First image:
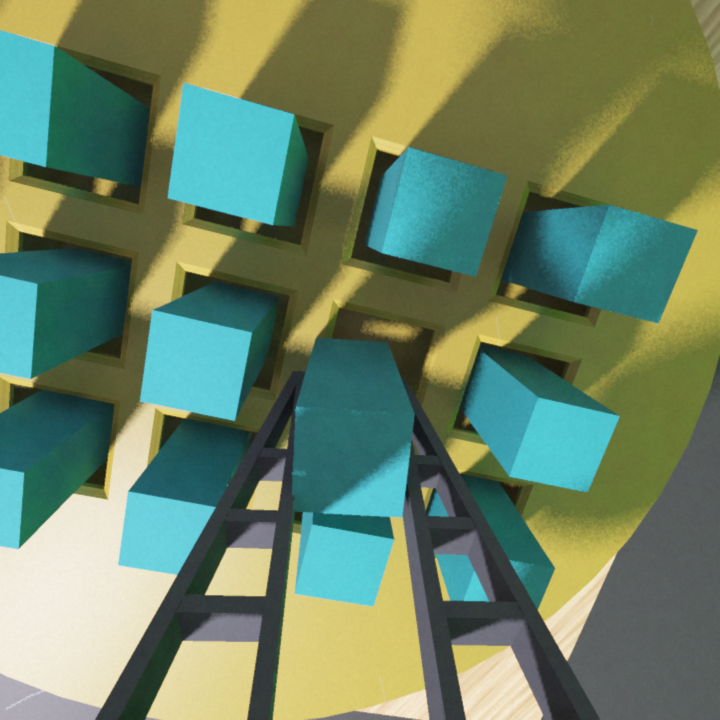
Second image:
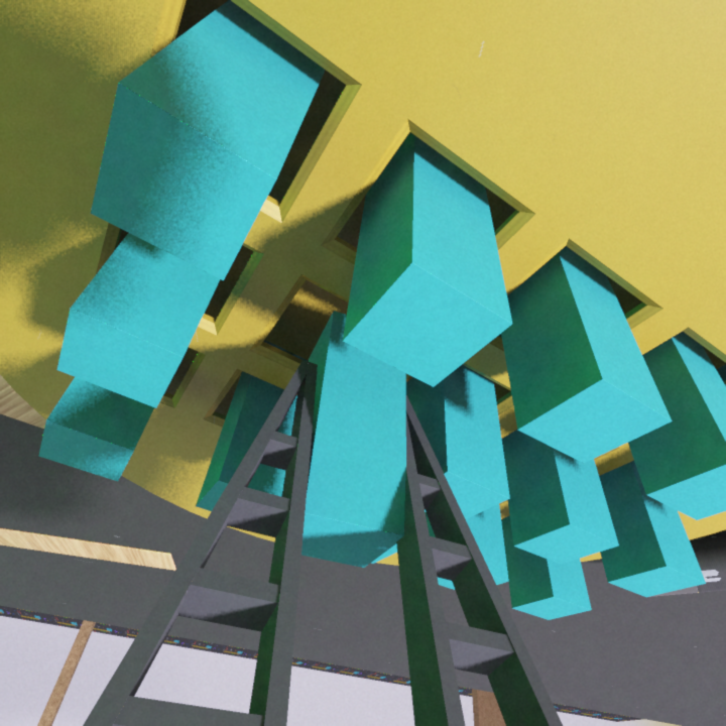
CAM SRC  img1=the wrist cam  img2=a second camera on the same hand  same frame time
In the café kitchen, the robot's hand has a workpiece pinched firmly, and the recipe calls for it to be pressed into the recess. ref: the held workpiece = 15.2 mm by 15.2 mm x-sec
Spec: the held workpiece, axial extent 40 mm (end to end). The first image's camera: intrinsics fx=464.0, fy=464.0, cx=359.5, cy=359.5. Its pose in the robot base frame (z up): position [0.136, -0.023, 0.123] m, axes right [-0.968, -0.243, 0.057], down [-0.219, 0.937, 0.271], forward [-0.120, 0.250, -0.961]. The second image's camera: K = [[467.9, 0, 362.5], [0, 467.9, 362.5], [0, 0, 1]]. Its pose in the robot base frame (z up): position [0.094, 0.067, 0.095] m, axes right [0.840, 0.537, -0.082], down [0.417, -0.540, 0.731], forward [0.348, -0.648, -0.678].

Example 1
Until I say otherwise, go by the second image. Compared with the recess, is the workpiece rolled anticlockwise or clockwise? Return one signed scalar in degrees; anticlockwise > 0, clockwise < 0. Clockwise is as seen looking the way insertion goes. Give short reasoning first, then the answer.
Across its tip, its midline runs from [320, 335] to [389, 358]
Matched to the recess, that would run from [323, 332] to [386, 362]
So it's rolled about 9° anticlockwise
Answer: 9
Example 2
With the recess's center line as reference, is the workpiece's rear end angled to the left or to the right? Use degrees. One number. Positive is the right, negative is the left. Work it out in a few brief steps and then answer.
Tip at [355, 347]
30 mm back along its center line: [343, 480]
If it were straight, that would be at [338, 478]
The difference has a component of 5.0 px to the right
At about 6.16 px/mm, that's 5.0 / 6.16 = 0.8 mm
Its rear end leans asin(0.8 / 30) = 2° that way, so its tip points to the left
Answer: 2
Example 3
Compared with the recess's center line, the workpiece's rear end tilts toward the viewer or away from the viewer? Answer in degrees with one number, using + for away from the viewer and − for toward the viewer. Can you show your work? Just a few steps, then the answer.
If it were straight, the workpiece would be seen about 46° from end-on
It's seen about 46° from end-on
Its rear end leans 46 - 46 = 0°
Answer: 0
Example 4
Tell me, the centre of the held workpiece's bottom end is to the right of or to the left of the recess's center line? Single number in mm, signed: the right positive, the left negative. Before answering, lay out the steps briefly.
Tip at [355, 347], recess at [327, 342]
Gap along the axis ≈ 0.4 mm
Pushed straight in, it lands at [355, 346]
Its miss has a component of 28.7 px to the right
Scale that way ≈ 4.87 px/mm
Offset = 28.7 / 4.87 = 5.9 mm
Answer: 5.9
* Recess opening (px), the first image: [375, 367]
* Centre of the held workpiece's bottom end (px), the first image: [349, 374]
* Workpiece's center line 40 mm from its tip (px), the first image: [351, 463]
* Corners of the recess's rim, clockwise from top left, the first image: [339, 308], [436, 331], [409, 422], [316, 402]
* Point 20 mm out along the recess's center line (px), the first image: [385, 400]
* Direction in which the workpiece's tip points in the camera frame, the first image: [-0.03, -0.26, 0.96]
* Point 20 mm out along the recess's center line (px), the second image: [312, 421]
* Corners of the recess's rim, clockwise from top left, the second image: [305, 284], [399, 335], [344, 389], [259, 349]
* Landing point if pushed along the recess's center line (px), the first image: [349, 373]
